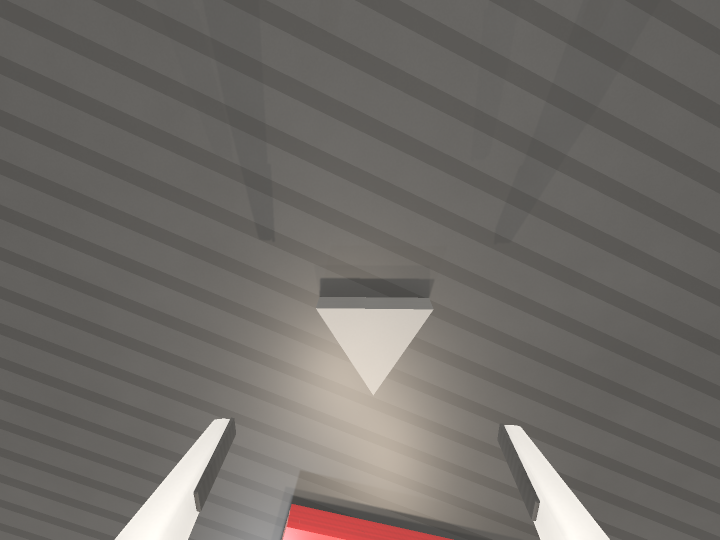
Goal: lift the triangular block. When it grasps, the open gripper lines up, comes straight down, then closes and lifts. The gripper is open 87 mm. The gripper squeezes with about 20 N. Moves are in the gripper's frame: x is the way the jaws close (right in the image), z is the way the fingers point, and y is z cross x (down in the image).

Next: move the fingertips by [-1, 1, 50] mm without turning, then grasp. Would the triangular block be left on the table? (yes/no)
yes

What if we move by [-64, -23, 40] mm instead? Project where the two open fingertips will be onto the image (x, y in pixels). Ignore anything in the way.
[110, 309] and [317, 312]

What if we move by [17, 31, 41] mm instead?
[308, 418] and [499, 422]

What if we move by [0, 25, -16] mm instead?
[226, 526] and [505, 534]
